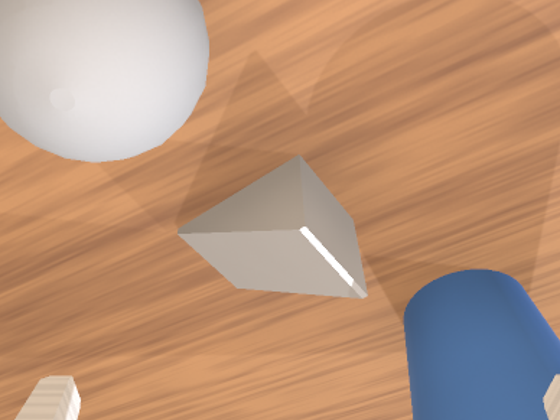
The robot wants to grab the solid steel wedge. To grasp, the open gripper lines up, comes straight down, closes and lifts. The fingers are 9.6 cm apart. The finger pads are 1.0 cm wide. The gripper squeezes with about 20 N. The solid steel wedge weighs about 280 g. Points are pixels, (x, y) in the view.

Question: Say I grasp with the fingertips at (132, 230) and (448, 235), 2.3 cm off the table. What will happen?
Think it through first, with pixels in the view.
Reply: Way in: clear.
The fingers overlap it by 1.3 cm from their tips.
They meet a corner or a slope.
That's too steep for friction to hold.
Answer: It slips out of the fingers as they lift.
